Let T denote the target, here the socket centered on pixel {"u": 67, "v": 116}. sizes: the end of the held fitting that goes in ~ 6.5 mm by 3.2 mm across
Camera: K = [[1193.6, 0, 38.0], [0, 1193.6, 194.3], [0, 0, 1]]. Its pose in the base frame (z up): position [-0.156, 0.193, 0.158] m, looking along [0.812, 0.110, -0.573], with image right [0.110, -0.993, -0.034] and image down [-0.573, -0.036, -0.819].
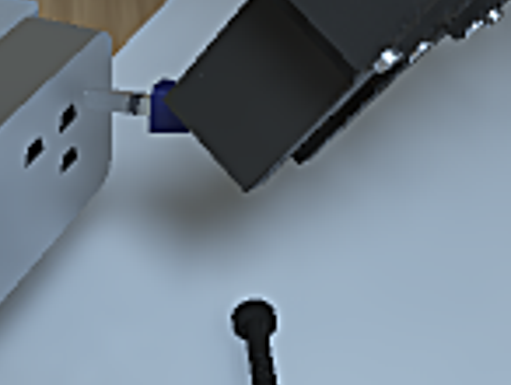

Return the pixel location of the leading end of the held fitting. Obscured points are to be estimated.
[86, 96]

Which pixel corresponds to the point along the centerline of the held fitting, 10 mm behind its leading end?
[134, 102]

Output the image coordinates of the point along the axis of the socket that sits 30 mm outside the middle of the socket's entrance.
[209, 152]

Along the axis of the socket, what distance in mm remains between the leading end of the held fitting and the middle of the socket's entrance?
2 mm

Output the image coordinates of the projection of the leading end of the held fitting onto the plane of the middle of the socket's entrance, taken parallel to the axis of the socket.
[78, 94]

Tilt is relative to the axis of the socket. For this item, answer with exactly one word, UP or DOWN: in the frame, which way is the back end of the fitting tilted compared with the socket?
UP

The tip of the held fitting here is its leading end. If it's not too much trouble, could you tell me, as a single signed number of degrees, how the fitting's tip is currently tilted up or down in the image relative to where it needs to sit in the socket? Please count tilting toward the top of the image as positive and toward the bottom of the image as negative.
-6°

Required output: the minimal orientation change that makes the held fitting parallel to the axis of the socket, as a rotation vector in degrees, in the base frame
[1, -1, -8]

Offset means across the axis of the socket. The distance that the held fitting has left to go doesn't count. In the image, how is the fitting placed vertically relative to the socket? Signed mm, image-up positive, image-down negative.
+5 mm

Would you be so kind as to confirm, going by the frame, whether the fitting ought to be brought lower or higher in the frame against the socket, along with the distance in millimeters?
Lower, 5 mm

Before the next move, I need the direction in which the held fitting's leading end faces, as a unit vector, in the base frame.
[0.24, 0.97, -0.03]

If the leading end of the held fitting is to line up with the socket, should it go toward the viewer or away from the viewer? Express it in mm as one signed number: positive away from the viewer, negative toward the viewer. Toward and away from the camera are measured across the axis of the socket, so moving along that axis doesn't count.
-2

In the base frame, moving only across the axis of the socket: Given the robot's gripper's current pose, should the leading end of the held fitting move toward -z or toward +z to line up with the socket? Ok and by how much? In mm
3 mm -z

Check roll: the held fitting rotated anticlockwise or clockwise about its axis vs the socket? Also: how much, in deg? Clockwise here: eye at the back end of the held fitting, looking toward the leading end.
Can't tell exactly from this view: somewhere between 59° clockwise and 9° clockwise. A closer look or another angle would help.
